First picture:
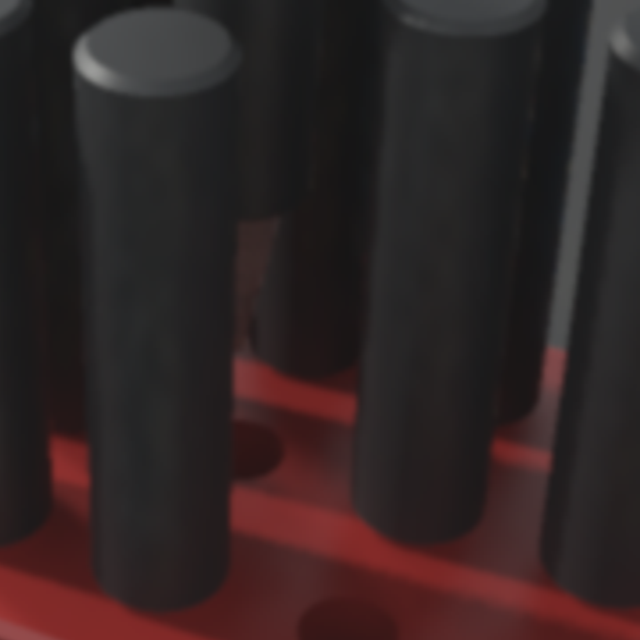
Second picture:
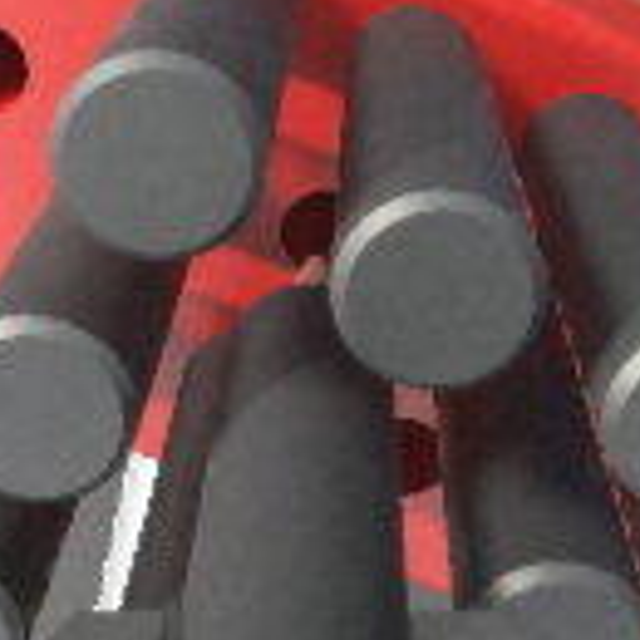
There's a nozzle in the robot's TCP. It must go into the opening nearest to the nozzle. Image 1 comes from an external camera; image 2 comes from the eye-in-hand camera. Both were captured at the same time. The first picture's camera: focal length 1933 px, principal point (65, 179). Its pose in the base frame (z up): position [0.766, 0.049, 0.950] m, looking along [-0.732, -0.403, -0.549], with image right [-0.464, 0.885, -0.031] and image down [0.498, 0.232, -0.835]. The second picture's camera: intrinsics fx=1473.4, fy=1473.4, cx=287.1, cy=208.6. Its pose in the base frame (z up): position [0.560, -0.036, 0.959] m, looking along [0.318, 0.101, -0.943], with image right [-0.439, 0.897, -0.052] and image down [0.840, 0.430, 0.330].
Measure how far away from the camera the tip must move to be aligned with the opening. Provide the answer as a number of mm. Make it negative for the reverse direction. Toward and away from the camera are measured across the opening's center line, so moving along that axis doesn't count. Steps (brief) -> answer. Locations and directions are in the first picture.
The first picture: tip at (235, 346), opening at (239, 449)
The second picture: tip at (315, 264), opening at (325, 233)
Let g be the gap along the axis, d the offset away from the first picture's camera, and s the offset to the right in the first picture
s ≈ -0.7 mm
In the first picture it looks 11.1 mm out along the axis: 0.75 g + 0.66 d = 11.1
In the second picture it looks 3.2 mm out along the axis: 0.35 g - 0.94 d = 3.2
Solving: g = 13.4 mm, d = 1.6 mm
Final answer: -1.6
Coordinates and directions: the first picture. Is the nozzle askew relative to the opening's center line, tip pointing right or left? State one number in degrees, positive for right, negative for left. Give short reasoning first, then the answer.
Tip at (235, 346)
30 mm back along its center line: (244, 114)
If it were straight, that would be at (240, 112)
The difference has a component of 3.7 px right
At about 9.95 px/mm, that's 3.7 / 9.95 = 0.4 mm
Its tail end leans asin(0.4 / 30) = 1° that way, so its tip points left
Final answer: -1
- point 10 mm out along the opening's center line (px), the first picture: (241, 380)
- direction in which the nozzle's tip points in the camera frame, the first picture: [0.02, 0.83, 0.56]
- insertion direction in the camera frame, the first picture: [0.03, 0.84, 0.55]
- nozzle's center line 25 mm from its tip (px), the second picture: (309, 373)
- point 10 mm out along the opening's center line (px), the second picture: (322, 266)
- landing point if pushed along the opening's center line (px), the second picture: (319, 219)
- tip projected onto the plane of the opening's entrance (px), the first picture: (233, 440)
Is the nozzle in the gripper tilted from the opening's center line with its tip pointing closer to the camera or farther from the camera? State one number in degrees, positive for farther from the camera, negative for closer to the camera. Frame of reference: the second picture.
-1
